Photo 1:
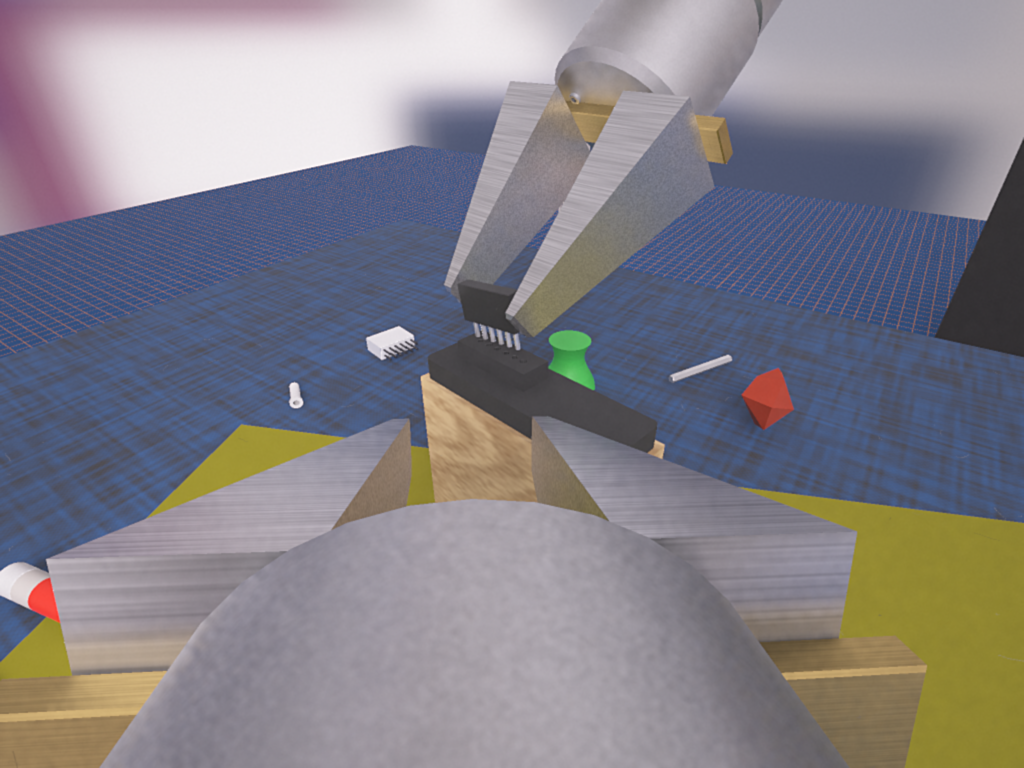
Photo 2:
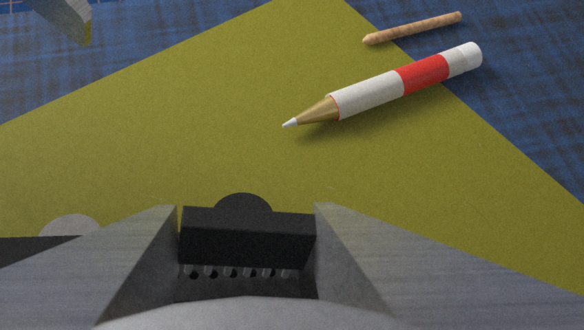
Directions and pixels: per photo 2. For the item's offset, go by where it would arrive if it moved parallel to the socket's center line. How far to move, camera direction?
1.2 mm away from the camera.
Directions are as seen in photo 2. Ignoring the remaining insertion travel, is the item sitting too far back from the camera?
No.
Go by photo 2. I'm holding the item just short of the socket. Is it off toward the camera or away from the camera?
It's off toward the camera.
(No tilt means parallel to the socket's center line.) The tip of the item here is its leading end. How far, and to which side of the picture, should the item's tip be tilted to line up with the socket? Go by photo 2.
8° to the right
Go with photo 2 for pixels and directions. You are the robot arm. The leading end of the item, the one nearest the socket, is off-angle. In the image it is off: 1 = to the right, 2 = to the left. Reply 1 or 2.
2
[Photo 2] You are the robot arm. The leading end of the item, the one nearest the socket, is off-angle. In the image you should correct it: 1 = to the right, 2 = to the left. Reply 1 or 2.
1
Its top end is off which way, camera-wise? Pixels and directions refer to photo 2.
Away from the camera.
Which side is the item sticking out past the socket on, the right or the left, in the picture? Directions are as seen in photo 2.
right
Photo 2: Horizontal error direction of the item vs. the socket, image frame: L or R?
R
